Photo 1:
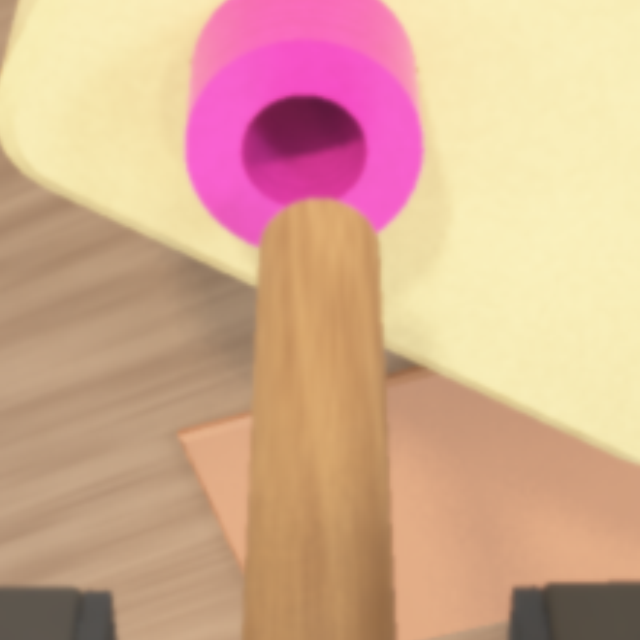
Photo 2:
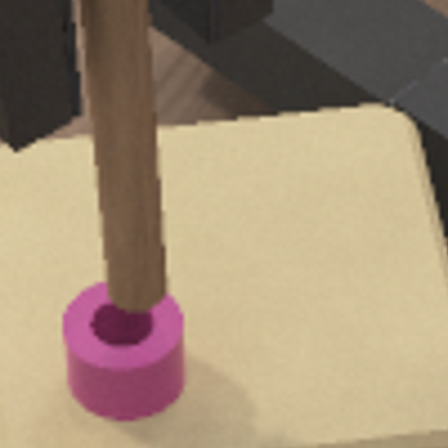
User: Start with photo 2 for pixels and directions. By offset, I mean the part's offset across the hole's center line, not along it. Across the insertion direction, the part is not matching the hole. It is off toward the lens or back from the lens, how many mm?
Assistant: Toward the lens, 1.6 mm.
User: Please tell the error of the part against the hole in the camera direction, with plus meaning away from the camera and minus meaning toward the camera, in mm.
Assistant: -1.6 mm
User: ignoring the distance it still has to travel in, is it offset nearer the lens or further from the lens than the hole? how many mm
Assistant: nearer the lens, 1.6 mm
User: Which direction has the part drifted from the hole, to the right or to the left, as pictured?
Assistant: It has drifted to the right.
